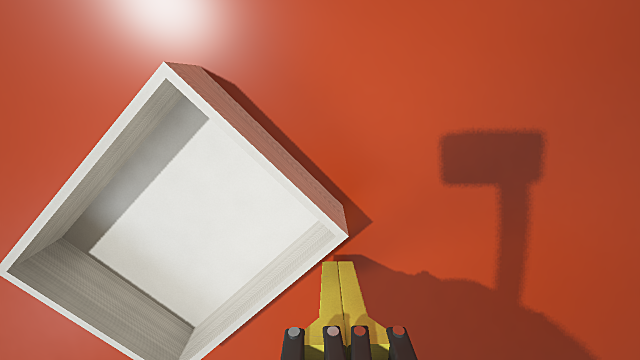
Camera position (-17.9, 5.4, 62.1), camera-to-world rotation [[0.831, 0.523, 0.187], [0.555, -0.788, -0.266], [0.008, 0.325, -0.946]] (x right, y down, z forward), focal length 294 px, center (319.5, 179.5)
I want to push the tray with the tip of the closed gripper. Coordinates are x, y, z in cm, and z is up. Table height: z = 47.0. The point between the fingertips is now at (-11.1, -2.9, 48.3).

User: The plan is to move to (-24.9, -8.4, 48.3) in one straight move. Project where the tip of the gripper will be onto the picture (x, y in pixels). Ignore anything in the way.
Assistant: (60, 232)

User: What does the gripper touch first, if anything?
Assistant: The tray
